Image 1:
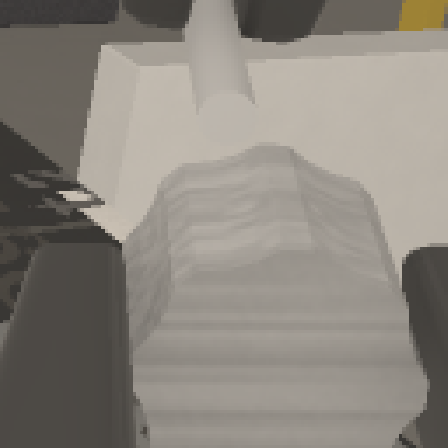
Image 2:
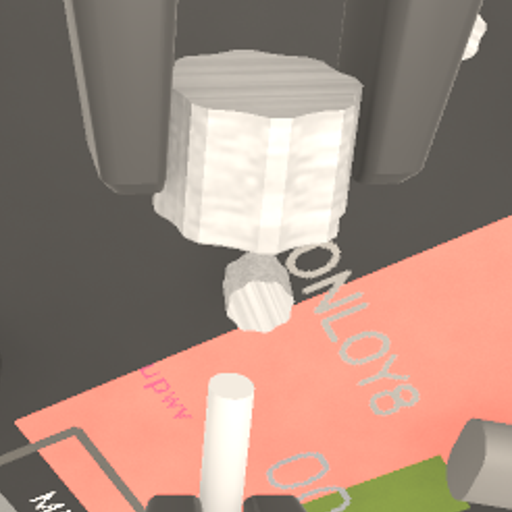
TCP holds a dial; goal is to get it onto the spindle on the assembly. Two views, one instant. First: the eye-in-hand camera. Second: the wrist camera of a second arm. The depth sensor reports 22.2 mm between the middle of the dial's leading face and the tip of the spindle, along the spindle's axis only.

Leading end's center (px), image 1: [255, 262]
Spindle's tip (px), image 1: [228, 118]
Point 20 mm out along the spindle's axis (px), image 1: [252, 246]
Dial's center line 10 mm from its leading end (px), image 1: [271, 344]
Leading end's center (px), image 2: [248, 210]
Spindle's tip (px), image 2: [231, 385]
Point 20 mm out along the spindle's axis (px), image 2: [246, 229]
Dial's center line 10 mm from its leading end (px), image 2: [257, 120]
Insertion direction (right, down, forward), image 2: [-0.03, 0.90, 0.43]
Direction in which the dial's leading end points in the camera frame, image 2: [-0.03, 0.90, 0.43]
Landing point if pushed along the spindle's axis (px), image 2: [231, 385]
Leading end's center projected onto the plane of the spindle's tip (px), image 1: [228, 118]
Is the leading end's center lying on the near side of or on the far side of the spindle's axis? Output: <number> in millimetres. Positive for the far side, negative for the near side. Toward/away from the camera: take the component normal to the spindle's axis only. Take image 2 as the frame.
0
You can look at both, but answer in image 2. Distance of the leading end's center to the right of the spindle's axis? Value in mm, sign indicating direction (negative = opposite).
0
